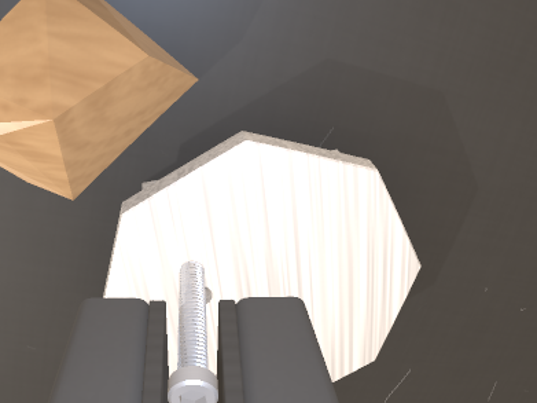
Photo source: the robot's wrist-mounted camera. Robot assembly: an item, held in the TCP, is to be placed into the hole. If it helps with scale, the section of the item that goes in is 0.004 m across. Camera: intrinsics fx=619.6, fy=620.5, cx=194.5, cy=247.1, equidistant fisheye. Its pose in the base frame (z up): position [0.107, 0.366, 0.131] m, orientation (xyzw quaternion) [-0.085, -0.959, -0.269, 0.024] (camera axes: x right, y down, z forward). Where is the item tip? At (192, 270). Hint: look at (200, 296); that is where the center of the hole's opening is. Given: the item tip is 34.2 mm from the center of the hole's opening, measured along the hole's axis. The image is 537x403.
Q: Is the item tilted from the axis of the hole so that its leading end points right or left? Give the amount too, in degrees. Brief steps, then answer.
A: Leading end at (192, 270)
20 mm back along its center line: (192, 362)
If it were straight, that would be at (205, 355)
The difference has a component of 14.1 px left
At about 7.79 px/mm, that's 14.1 / 7.79 = 1.8 mm
Its tail end leans asin(1.8 / 20) = 5° that way, so its leading end points right
So: right, 5 deg

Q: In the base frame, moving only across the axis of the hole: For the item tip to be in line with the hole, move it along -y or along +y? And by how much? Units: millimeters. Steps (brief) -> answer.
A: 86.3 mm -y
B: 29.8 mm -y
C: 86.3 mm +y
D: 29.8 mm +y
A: Move right ≈ 0.7 mm, along [-1.00, 0.01, 0.00]
Move to the far side ≈ 29.8 mm, along [0.01, 1.00, 0.00]
y: 0.7 × 0.01 + 29.8 × 1.0 = 29.8 mm
So: D

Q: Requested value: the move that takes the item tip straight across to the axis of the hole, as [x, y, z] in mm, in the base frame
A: [-0.3, 29.8, 0.0]

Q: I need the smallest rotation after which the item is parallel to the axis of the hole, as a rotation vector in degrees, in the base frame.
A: [2, -5, 0]

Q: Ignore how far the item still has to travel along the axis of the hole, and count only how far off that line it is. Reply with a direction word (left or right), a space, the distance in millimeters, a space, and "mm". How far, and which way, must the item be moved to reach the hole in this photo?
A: right 0.7 mm

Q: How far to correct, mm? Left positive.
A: -0.7 mm

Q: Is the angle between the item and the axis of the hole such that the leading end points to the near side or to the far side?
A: near side

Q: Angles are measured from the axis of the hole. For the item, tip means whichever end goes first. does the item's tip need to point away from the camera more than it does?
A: yes

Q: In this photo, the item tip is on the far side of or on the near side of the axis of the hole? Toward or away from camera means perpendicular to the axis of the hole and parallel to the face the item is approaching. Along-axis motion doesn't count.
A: near side

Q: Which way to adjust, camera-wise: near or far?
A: Far.
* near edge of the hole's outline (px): (198, 286)
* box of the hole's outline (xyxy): [188, 286, 212, 305]
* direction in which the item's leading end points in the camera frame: [-0.01, -0.56, 0.83]
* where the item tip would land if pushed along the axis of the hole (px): (177, 178)
